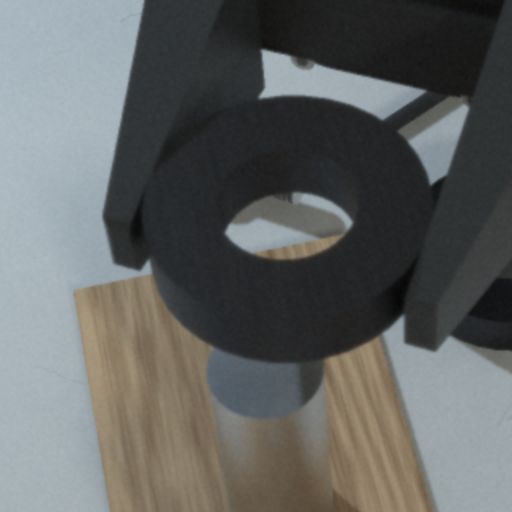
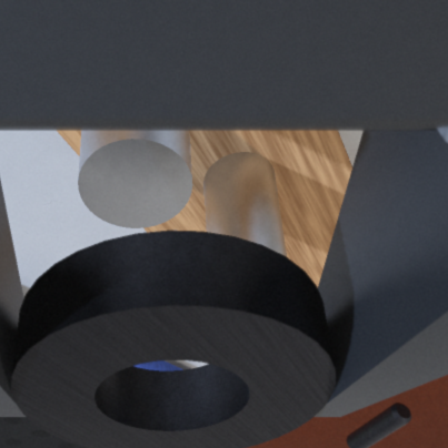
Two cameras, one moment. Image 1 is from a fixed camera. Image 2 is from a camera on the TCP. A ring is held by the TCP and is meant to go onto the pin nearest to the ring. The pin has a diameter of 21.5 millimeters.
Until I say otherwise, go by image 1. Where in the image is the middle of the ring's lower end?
x=290, y=245
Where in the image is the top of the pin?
x=265, y=368
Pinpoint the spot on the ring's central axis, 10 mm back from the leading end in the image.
x=287, y=208
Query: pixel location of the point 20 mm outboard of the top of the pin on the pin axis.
x=258, y=304
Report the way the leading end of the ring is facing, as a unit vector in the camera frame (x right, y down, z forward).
[0.06, 0.62, 0.78]
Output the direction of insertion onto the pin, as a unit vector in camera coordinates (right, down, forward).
[0.06, 0.62, 0.78]
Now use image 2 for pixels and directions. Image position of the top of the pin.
x=135, y=187
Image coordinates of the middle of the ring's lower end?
x=170, y=334
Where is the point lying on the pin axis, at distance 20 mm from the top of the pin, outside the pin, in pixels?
x=134, y=271
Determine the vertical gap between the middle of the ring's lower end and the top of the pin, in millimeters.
35.1
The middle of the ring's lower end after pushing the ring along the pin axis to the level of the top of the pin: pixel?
x=165, y=174
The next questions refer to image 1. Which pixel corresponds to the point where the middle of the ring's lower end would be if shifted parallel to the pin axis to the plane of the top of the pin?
x=300, y=362
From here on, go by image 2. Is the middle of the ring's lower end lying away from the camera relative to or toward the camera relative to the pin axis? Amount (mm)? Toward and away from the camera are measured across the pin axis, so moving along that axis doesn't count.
3.0 mm toward
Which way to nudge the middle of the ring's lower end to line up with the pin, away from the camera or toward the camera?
away
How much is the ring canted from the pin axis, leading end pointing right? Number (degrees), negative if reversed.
0
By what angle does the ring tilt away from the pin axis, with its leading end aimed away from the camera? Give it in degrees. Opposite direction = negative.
0
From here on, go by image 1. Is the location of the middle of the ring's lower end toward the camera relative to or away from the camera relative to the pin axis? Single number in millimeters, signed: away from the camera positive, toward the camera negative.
0.4
